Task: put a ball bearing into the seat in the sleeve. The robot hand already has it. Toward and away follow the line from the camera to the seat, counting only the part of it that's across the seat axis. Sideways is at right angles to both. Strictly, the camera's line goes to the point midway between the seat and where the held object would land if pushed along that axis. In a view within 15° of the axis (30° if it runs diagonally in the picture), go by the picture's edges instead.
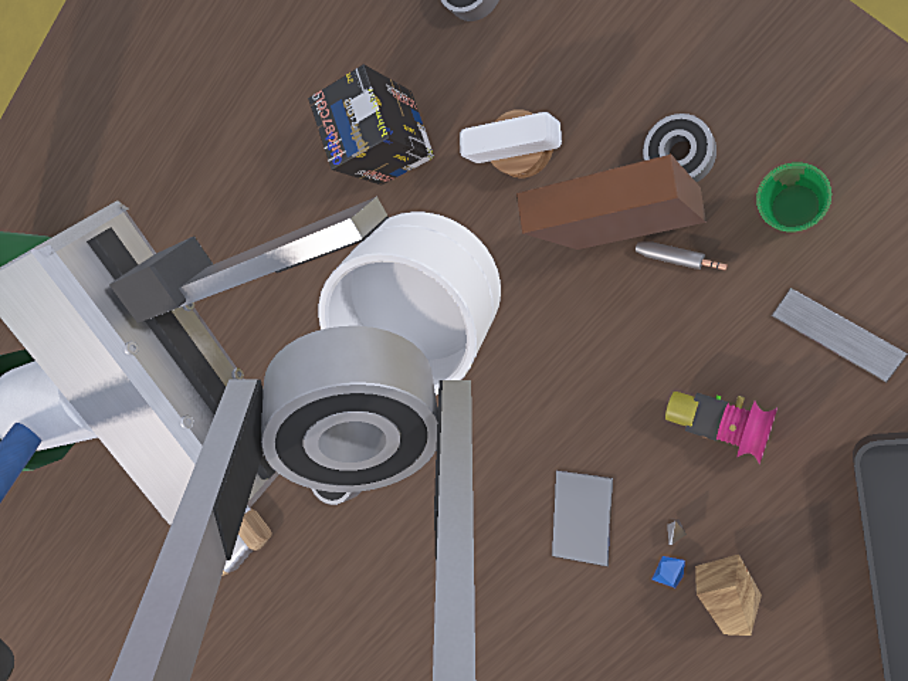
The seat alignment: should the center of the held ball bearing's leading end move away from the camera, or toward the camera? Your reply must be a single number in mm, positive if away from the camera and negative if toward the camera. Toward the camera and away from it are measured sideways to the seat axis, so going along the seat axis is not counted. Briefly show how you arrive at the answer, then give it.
Leading end at [349, 385], seat at [395, 330]
Gap along the axis ≈ 31.0 mm
Pushed straight in, it lands at [395, 319]
Its miss has a component of 8.6 px toward the camera
Scale that way ≈ 3.03 px/mm
Offset = 8.6 / 3.03 = 2.8 mm
=> 2.8

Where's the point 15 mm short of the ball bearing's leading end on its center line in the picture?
[352, 437]

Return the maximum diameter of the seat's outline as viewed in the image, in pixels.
147 px

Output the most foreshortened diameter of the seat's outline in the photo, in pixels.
117 px

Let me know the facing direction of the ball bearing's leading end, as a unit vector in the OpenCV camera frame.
[-0.13, -0.71, 0.69]

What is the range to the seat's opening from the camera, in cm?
20.4 cm
